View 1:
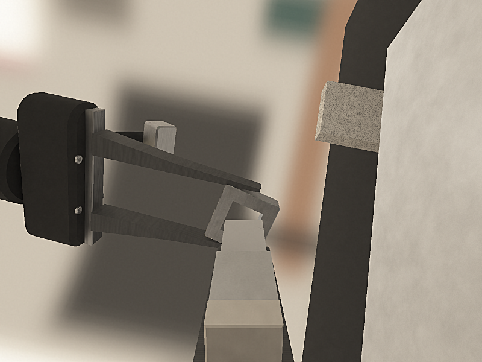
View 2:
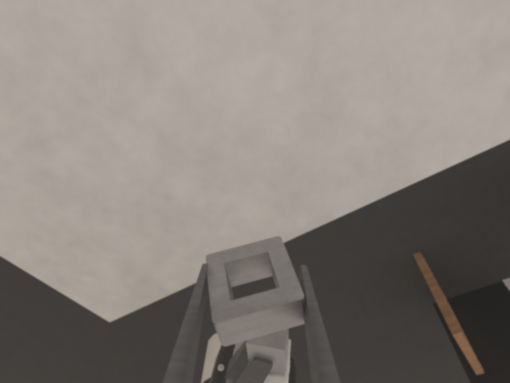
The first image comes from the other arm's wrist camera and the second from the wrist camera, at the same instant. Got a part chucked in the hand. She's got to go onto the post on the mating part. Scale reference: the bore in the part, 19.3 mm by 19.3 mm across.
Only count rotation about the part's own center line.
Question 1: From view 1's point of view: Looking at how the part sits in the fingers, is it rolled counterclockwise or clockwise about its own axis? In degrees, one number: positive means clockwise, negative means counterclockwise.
12
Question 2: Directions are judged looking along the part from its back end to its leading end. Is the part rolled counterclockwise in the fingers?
yes
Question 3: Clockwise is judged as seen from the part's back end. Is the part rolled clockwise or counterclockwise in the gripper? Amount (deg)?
counterclockwise, 12 degrees
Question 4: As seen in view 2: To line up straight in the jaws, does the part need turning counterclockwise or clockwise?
clockwise
